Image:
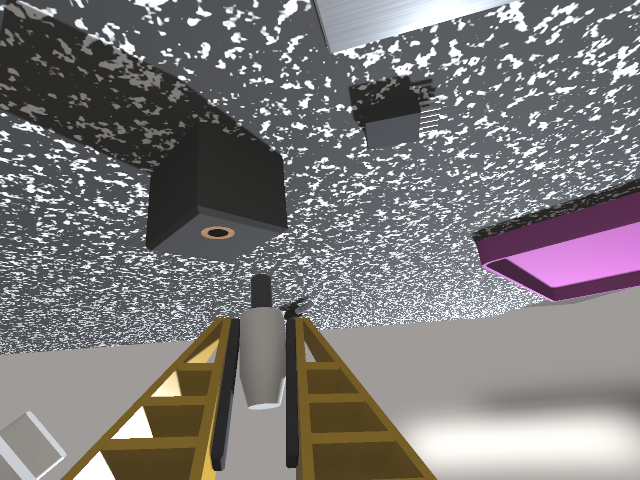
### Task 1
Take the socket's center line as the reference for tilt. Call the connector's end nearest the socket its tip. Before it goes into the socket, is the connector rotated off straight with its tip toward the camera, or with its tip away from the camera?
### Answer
It's rotated with its tip away from the camera.

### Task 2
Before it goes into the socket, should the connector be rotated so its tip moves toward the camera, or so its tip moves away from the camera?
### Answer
It should be rotated so its tip moves toward the camera.

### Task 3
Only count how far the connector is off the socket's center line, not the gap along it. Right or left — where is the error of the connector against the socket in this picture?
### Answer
Right

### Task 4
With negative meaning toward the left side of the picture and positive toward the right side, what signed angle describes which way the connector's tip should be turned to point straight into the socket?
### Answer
-2°

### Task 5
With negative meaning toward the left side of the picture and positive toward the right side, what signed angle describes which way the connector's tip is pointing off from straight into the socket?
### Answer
+2°

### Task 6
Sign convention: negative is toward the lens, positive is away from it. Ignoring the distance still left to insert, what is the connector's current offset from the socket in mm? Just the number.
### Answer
-9.9

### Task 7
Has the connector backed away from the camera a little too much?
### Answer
No
